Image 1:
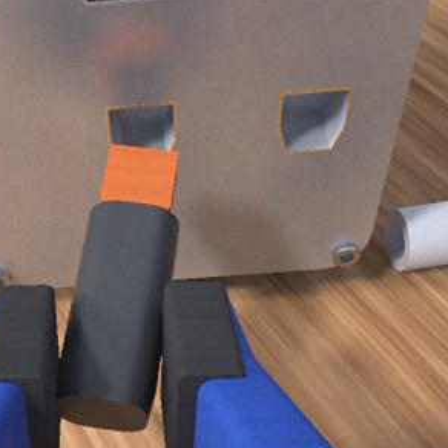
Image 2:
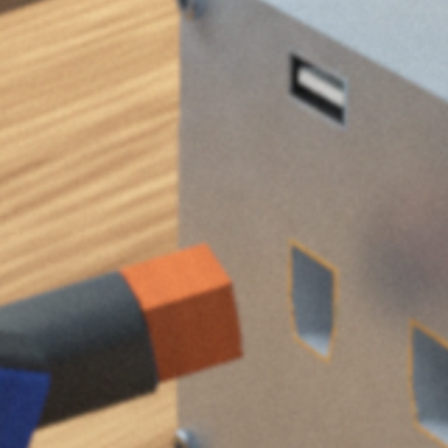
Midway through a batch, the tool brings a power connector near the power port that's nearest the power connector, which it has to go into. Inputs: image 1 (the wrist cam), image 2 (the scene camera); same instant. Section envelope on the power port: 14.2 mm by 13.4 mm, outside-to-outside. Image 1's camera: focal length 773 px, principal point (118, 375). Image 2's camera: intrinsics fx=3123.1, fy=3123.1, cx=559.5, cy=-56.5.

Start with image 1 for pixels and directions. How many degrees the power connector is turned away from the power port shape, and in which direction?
5° clockwise
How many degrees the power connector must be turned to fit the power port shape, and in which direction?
5° counterclockwise
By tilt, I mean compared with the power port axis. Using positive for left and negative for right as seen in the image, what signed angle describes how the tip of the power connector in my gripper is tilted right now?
-11°
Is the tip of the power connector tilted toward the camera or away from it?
toward
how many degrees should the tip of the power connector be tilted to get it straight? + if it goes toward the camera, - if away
-12°
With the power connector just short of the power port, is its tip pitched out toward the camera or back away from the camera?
Out toward the camera
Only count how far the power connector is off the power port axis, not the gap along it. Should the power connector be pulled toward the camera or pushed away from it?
pushed
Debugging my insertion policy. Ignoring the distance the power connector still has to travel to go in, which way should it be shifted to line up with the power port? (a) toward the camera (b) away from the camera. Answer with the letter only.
b
